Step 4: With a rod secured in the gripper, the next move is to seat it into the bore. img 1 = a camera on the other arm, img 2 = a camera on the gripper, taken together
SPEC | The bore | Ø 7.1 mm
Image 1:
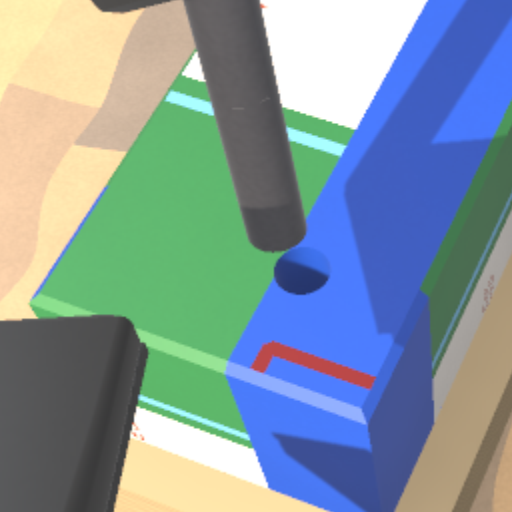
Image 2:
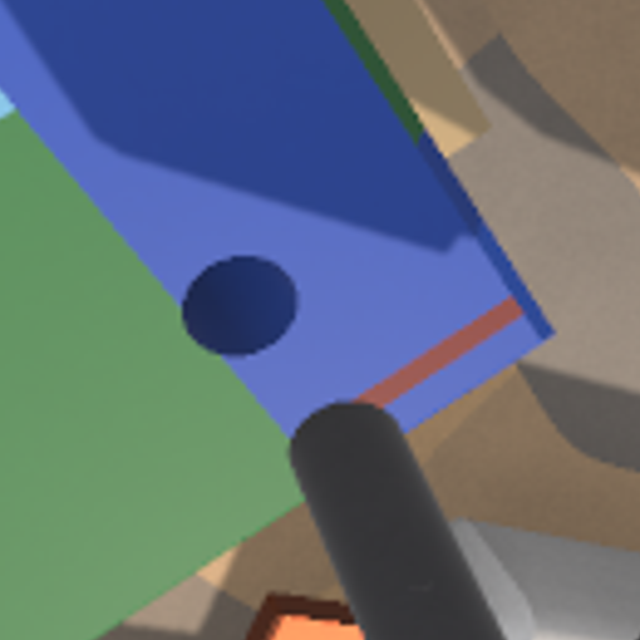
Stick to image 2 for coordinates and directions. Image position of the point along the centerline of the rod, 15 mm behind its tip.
(410, 586)
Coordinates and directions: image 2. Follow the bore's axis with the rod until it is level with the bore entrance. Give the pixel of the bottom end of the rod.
(272, 341)
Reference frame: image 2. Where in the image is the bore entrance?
(240, 306)
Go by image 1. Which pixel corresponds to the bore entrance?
(302, 270)
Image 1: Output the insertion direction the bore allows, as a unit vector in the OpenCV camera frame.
[0.01, 0.43, 0.90]
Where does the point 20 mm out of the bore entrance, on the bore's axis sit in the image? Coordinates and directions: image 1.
(279, 166)
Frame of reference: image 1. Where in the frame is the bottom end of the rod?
(277, 230)
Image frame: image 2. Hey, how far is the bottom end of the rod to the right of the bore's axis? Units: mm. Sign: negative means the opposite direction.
+0.4
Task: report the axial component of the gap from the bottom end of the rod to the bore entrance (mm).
12.8 mm
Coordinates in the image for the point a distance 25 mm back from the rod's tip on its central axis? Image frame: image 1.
(232, 42)
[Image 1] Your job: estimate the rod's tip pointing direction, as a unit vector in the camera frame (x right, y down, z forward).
[0.05, 0.56, 0.83]
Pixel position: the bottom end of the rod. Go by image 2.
(348, 450)
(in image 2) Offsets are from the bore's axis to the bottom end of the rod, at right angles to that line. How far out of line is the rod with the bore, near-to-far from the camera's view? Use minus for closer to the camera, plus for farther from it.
+3.3 mm
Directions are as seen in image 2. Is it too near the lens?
No
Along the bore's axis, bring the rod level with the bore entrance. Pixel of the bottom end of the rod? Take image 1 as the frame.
(292, 292)
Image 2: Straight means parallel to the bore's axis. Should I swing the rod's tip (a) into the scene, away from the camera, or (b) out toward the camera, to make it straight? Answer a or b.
b
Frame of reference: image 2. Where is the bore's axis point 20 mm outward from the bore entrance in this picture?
(363, 483)
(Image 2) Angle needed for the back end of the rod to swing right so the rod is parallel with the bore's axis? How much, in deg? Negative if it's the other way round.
+5.6
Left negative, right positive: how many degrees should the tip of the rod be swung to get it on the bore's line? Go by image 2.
-5.6°
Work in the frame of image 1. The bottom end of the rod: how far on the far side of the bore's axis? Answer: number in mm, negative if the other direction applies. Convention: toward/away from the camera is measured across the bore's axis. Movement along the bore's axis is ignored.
-2.8
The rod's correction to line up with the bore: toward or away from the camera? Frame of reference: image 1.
Away
